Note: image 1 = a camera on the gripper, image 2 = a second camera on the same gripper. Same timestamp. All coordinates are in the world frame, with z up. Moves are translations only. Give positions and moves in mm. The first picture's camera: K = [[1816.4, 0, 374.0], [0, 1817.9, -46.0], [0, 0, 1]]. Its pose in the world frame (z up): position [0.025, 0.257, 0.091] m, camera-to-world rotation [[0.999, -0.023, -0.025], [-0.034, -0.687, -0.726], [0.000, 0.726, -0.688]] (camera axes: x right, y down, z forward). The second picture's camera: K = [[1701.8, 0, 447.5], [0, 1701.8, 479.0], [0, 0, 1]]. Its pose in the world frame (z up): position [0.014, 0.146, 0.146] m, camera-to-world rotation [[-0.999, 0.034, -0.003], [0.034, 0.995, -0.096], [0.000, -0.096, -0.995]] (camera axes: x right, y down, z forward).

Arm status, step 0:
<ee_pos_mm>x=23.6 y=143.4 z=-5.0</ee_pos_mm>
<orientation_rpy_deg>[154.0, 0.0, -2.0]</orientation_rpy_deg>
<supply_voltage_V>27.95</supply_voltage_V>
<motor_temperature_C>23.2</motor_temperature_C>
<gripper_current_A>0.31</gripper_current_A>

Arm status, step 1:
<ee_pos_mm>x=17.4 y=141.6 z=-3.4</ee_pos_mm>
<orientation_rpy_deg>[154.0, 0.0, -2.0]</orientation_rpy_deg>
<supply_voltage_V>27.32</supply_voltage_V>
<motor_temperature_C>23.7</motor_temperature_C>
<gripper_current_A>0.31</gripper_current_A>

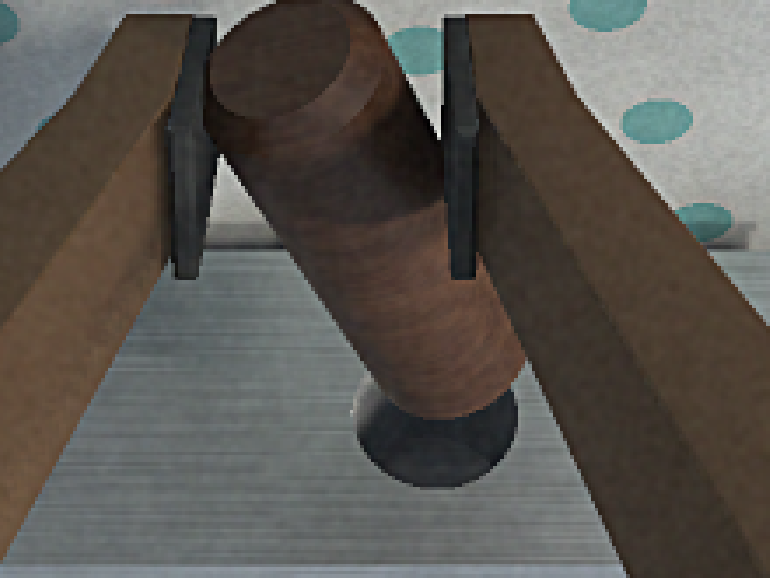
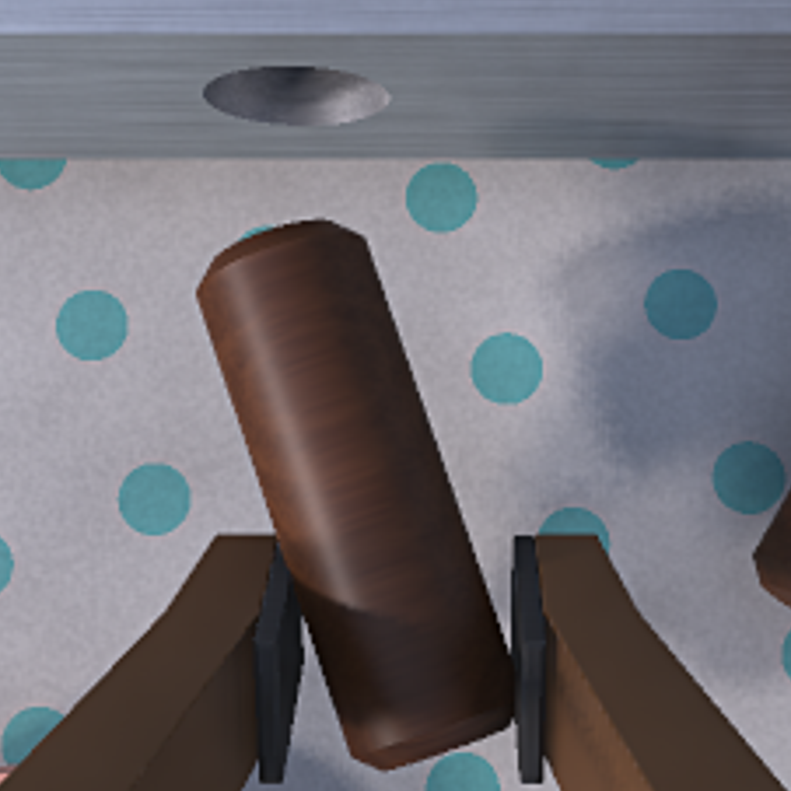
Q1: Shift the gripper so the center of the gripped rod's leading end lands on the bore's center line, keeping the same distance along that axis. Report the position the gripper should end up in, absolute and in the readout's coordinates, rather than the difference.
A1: x=15.7 y=141.7 z=-4.9

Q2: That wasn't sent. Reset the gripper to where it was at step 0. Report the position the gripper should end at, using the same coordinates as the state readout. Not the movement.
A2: x=23.6 y=143.4 z=-5.0

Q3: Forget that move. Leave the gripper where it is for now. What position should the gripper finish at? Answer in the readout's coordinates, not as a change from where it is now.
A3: x=17.4 y=141.6 z=-3.4
